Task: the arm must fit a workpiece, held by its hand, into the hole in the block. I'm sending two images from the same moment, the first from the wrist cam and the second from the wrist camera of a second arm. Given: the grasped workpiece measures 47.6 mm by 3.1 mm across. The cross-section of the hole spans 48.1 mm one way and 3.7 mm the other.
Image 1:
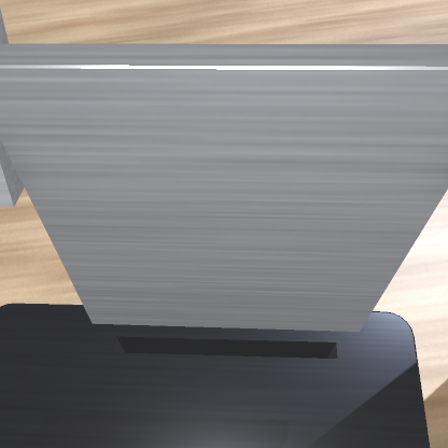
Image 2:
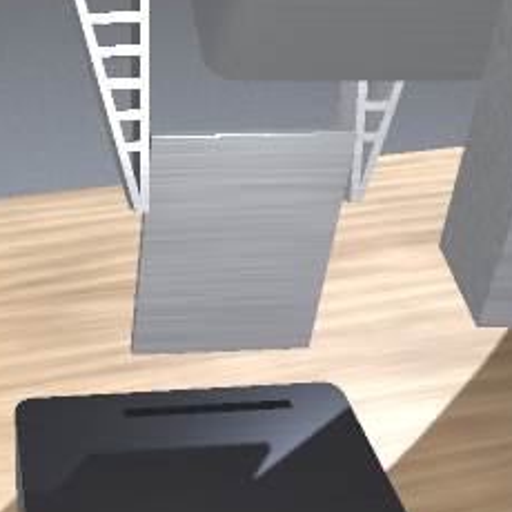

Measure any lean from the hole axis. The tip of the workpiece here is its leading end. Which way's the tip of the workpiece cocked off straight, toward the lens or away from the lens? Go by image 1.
Toward
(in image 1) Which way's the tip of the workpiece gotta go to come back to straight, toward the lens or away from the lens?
Away
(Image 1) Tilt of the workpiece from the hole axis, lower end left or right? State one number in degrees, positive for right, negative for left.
-0.7
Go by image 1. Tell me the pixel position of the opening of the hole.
[224, 347]
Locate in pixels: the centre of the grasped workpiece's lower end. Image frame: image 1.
[224, 320]
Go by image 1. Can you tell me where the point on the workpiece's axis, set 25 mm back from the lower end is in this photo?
[227, 251]
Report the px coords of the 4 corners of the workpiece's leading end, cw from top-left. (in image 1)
[94, 308], [357, 315], [359, 332], [92, 324]
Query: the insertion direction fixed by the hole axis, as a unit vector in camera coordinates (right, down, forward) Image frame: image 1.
[0.05, 0.46, 0.89]
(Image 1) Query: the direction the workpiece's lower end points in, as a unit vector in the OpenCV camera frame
[0.04, 0.49, 0.87]
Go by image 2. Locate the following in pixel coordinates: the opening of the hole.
[208, 408]
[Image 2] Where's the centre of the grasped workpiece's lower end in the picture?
[219, 348]
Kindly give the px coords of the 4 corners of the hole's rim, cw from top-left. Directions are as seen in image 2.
[123, 409], [289, 399], [293, 407], [125, 417]
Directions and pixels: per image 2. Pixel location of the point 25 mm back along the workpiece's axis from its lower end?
[232, 266]
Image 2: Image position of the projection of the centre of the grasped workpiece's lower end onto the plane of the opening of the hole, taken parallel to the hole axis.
[209, 413]
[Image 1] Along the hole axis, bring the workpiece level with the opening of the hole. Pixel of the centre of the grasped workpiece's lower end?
[224, 356]
